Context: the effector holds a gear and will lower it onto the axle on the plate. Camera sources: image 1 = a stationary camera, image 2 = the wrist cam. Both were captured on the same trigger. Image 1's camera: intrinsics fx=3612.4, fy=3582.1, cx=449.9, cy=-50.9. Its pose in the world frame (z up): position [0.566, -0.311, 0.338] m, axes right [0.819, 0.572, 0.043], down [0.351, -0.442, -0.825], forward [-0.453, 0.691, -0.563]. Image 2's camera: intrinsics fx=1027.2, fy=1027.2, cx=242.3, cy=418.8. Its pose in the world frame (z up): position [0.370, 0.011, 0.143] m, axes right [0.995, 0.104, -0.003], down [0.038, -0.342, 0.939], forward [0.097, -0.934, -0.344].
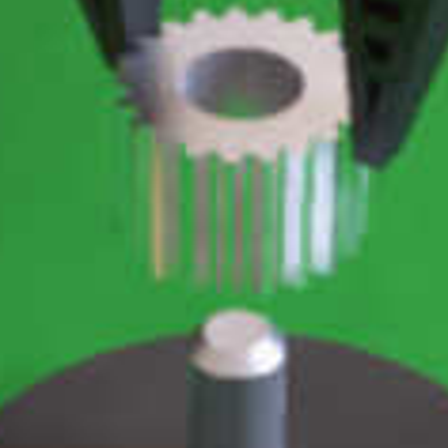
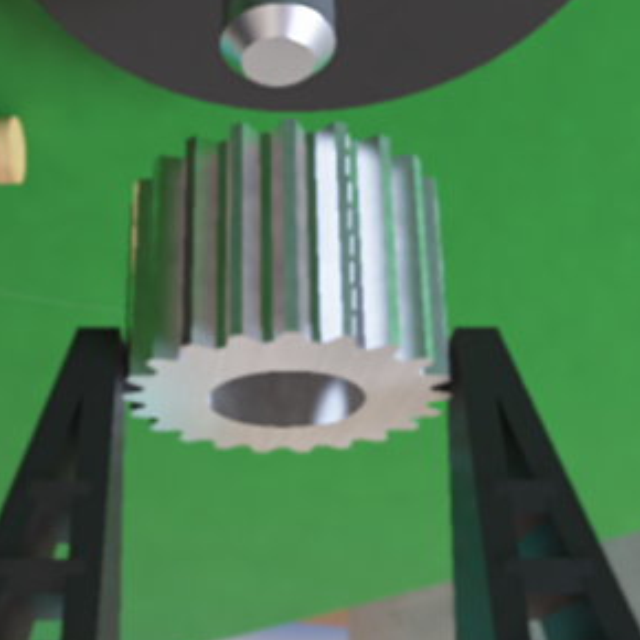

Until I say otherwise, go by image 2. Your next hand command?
It's lined up and straight, so push it straight on.

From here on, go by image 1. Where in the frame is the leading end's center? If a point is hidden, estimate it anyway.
(240, 217)

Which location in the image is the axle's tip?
(236, 331)

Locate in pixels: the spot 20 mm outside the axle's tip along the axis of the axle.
(237, 190)

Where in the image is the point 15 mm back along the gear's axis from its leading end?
(242, 106)

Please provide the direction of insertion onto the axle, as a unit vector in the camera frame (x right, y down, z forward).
[-0.04, 0.83, 0.56]

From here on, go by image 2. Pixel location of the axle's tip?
(277, 62)

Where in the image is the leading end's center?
(283, 212)

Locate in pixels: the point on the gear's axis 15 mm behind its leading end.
(285, 366)

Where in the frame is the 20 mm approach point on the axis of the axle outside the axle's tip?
(280, 247)

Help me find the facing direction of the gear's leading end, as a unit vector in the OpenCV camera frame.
[0.00, -0.94, 0.34]

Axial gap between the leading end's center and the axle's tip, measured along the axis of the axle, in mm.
16 mm

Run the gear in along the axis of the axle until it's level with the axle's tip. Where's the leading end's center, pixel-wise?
(281, 62)

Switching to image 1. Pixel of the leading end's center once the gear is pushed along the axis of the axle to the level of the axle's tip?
(238, 332)
